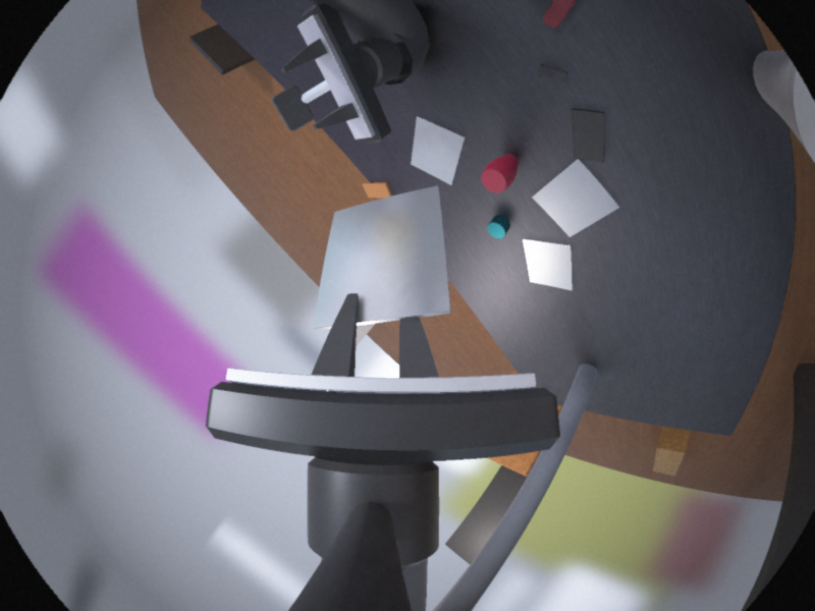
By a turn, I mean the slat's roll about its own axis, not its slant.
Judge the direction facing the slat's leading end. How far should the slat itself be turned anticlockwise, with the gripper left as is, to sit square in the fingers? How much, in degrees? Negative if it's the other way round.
17.4
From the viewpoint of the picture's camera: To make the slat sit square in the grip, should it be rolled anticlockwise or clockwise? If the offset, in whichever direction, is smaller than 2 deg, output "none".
clockwise
